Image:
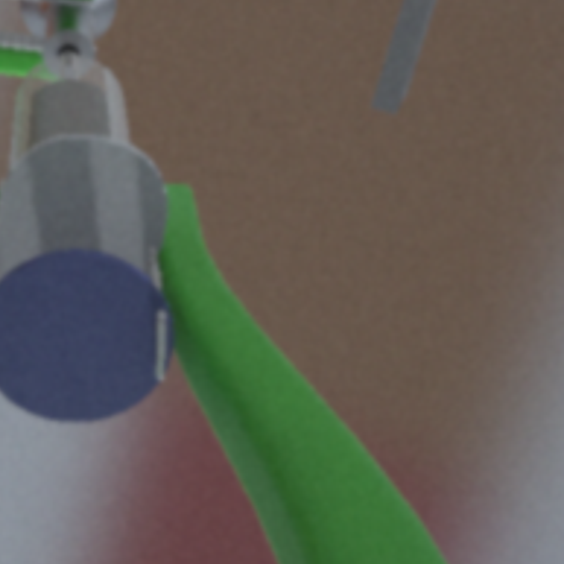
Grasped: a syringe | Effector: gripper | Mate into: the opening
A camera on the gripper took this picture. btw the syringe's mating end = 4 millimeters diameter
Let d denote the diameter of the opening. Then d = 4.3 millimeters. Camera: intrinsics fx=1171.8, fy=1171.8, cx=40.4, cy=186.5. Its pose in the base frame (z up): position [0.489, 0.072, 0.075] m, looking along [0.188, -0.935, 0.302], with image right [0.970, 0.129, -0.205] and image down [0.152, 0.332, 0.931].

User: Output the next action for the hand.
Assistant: It's lined up and straight, so push it straight in.

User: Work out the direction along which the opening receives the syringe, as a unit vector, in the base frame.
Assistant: [0.12, -0.98, -0.12]

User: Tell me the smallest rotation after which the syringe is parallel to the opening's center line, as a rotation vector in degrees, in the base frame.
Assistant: [0, 0, 0]

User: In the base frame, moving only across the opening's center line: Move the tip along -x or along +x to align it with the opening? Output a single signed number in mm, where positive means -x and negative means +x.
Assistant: 0

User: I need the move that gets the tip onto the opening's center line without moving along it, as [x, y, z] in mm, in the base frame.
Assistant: [0.0, 0.0, 0.1]

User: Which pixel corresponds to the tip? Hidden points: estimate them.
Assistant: (68, 59)

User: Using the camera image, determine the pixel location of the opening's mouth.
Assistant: (68, 54)

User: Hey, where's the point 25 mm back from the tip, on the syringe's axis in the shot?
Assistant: (69, 107)

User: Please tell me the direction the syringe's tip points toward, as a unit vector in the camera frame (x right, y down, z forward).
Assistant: [0.01, -0.42, 0.91]

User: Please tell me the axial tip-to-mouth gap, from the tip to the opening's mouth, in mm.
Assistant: 3

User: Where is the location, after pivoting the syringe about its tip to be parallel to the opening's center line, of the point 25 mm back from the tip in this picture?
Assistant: (69, 107)

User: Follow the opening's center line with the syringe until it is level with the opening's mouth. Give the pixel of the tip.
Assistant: (68, 54)
